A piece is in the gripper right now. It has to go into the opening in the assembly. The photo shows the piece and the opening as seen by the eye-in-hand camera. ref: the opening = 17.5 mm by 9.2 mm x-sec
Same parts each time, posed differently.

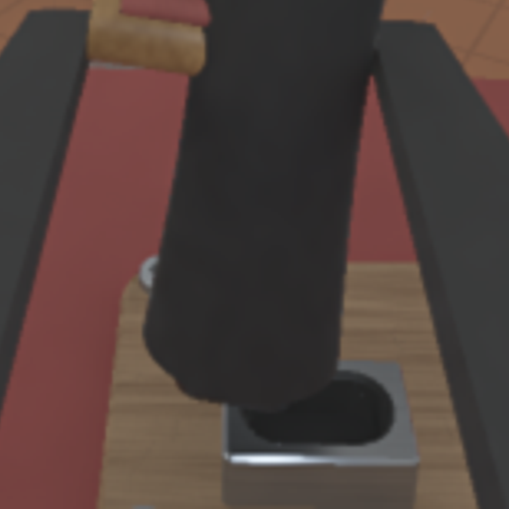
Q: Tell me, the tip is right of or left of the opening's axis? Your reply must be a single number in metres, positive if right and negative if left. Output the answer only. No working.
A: -0.0100
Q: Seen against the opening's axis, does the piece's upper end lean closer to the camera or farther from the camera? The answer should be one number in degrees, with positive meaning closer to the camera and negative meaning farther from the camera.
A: -3
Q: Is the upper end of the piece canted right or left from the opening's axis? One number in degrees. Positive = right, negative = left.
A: 5
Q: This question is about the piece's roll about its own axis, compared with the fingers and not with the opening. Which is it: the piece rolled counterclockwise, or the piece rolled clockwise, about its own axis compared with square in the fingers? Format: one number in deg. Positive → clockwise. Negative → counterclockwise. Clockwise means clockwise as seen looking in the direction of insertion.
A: 4
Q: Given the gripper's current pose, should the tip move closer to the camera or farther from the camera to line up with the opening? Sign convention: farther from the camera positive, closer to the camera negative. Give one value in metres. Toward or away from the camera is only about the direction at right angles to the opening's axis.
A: 0.0015
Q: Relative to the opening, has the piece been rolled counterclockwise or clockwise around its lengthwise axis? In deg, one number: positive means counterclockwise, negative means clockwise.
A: -5
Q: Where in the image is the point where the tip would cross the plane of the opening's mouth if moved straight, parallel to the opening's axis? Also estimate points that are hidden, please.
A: (233, 408)

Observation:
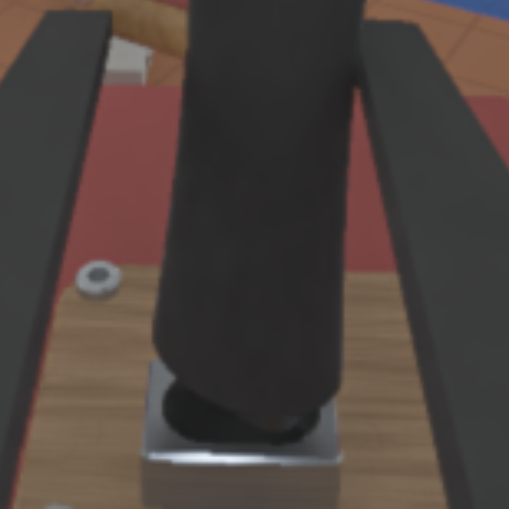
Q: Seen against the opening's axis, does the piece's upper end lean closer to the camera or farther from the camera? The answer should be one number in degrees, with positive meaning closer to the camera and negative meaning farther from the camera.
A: -2
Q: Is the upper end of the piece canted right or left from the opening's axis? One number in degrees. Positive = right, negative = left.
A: 2
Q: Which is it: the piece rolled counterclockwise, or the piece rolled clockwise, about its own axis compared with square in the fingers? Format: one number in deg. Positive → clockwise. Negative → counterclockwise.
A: 28
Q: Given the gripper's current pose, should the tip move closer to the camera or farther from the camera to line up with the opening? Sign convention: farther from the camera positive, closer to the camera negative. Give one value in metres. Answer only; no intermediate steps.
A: 0.0004
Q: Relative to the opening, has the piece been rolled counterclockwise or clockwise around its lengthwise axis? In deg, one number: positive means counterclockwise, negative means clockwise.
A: -28
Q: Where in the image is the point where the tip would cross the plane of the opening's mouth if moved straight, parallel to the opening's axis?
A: (241, 408)

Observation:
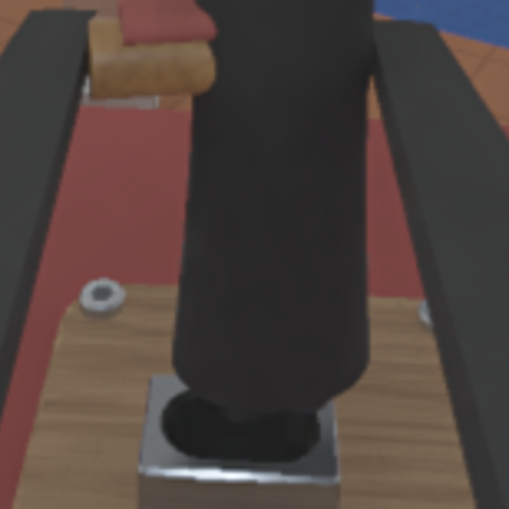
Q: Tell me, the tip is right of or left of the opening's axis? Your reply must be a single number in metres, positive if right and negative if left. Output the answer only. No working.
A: 0.0033
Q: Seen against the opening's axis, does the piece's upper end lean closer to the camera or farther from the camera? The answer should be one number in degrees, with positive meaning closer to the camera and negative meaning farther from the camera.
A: 0
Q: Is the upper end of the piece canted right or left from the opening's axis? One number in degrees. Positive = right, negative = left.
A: 0
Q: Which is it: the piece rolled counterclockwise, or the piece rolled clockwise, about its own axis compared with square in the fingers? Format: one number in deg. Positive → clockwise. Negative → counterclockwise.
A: -11
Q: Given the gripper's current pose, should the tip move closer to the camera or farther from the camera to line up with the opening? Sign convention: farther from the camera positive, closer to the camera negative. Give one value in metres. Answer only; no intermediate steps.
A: -0.0010
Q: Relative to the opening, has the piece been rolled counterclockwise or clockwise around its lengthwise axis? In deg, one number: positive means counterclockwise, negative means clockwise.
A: 12
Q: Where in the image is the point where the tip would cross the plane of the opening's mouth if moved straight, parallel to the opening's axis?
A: (268, 418)

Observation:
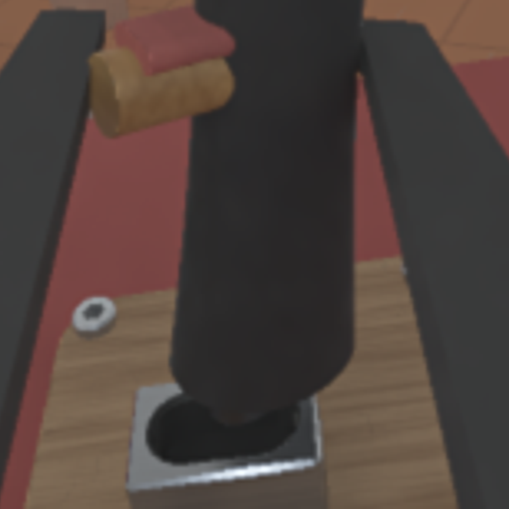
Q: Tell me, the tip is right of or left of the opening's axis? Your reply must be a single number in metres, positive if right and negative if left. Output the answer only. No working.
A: 0.0053
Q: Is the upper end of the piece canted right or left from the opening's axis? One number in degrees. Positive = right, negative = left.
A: 11
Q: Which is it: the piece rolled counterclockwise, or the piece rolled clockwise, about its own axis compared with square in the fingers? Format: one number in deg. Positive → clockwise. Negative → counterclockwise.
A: -31
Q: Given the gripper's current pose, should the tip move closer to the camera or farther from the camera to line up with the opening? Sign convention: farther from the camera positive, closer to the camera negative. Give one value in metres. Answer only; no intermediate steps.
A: 0.0008
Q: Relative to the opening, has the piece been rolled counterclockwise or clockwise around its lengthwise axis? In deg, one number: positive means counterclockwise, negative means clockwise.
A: 31
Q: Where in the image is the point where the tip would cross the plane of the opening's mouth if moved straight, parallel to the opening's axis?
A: (267, 415)

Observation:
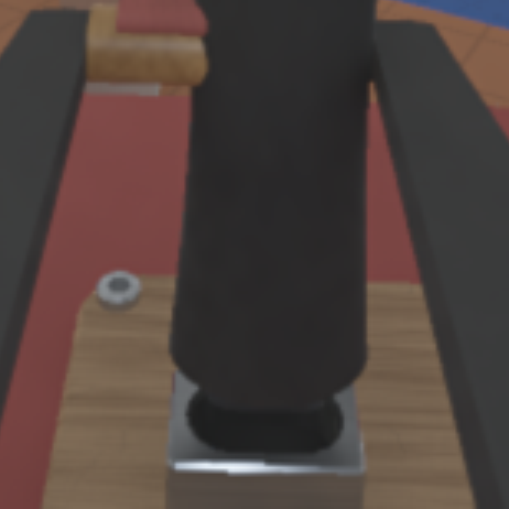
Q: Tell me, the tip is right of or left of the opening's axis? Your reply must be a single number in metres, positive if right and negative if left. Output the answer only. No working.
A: 0.0000
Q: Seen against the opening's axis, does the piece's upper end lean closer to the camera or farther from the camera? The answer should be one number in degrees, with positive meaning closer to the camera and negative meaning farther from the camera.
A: 0
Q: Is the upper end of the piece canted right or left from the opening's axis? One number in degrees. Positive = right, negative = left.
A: 0
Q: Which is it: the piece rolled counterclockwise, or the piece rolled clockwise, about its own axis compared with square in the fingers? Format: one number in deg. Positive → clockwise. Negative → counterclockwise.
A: 0
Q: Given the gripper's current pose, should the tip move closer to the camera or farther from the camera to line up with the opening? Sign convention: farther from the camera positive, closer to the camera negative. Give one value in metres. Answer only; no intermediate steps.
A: 0.0000
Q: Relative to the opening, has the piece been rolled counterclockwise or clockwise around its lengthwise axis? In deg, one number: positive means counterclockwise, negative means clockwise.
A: 0
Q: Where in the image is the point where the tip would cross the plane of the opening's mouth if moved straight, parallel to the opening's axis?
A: (264, 415)

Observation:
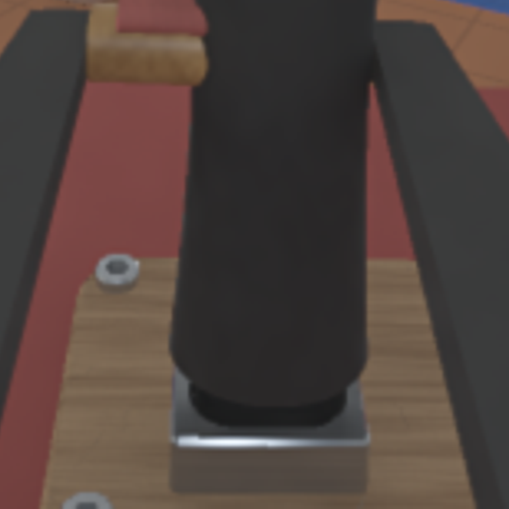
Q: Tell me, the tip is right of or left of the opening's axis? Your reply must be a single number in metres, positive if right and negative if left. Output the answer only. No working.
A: -0.0002
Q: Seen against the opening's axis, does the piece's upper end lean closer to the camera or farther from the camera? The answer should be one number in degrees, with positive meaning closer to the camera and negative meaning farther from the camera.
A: 0
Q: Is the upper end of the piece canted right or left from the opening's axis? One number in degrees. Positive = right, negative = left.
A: 1
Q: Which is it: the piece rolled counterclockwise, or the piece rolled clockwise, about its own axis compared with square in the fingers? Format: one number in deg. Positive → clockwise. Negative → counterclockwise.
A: 0
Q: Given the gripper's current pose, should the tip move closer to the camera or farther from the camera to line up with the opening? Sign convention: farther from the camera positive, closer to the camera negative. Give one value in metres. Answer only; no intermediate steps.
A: -0.0001
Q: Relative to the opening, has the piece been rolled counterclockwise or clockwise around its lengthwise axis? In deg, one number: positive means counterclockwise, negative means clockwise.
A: -1
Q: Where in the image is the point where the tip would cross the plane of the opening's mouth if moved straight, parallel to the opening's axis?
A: (266, 389)

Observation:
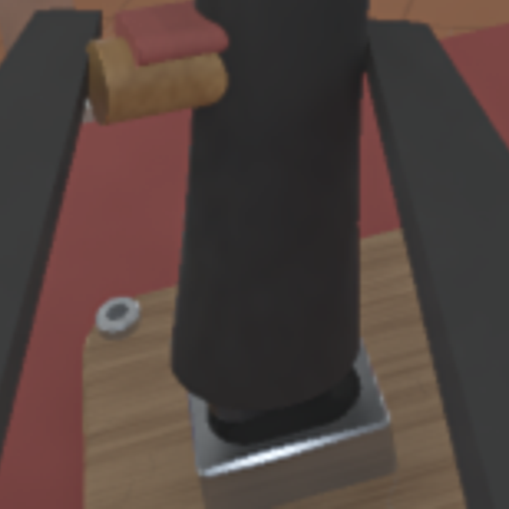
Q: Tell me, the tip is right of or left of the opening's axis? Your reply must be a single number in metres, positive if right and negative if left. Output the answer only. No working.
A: -0.0020
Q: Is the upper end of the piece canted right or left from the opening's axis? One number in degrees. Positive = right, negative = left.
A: 12
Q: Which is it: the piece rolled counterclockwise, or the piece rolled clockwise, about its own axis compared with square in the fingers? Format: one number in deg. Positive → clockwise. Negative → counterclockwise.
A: -24
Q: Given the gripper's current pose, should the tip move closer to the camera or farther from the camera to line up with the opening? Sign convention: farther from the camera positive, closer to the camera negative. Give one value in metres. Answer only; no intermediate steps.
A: 0.0000
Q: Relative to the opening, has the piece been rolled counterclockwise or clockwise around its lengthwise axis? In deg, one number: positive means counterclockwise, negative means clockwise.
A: 16
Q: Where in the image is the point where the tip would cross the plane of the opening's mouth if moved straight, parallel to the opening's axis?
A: (267, 402)

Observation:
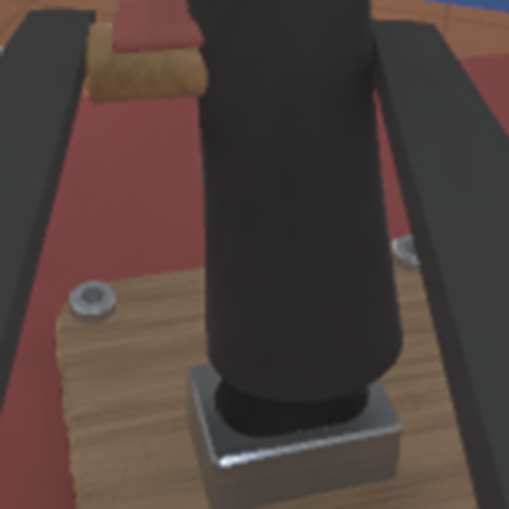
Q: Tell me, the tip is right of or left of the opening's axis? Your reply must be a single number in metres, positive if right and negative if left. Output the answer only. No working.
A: 0.0018
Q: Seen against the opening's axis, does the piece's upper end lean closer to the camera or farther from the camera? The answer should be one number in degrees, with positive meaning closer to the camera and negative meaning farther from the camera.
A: 2
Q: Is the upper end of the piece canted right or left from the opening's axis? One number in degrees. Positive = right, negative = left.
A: -6
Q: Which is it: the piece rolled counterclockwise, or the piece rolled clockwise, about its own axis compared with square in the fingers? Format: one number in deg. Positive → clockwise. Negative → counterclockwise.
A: 0
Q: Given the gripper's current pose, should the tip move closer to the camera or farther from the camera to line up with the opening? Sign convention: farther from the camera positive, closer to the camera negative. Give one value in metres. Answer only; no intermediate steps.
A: -0.0013
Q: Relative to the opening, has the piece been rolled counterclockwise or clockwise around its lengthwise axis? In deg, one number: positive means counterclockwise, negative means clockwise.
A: -15
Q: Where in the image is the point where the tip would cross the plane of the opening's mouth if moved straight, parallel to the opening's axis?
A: (307, 387)
